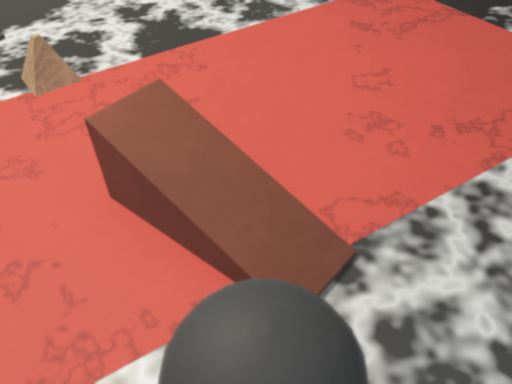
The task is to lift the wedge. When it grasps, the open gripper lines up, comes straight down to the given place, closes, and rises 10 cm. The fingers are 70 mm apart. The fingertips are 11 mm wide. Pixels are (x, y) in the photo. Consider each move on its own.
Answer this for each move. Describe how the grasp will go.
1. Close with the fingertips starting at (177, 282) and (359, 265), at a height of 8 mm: It slips out of the fingers as they lift.
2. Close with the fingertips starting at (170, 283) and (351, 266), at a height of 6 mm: It slips out of the fingers as they lift.
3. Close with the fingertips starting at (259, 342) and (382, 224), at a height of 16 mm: A finger hits the ball on the way in.
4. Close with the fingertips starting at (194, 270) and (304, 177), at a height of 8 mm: It's held firmly, and lifts cleanly.
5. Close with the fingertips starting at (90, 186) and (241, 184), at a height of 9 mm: A finger hits the wedge on the way in.
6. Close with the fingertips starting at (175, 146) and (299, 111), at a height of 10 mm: A finger hits the wedge on the way in.
